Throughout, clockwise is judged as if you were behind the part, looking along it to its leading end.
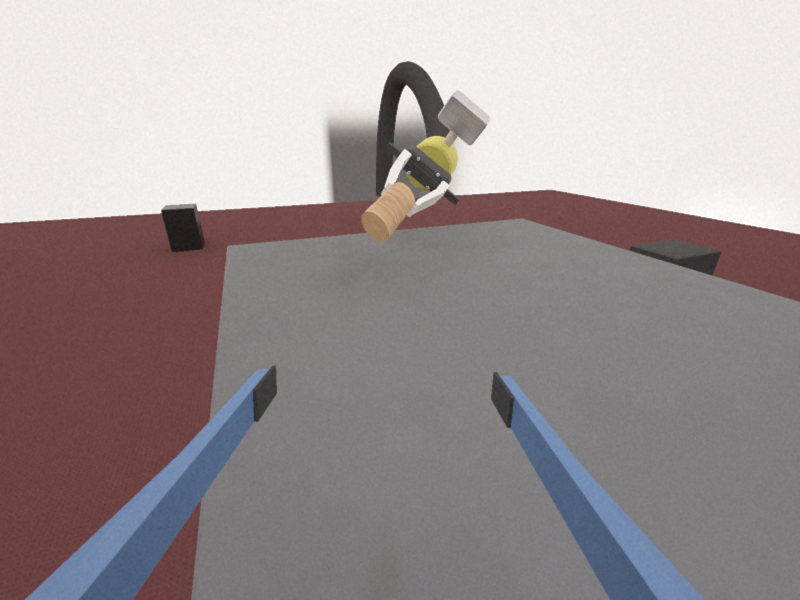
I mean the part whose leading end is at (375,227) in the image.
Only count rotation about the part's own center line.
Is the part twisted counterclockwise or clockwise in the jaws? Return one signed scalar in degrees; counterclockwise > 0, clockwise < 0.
+16

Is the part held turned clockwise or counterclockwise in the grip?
counterclockwise
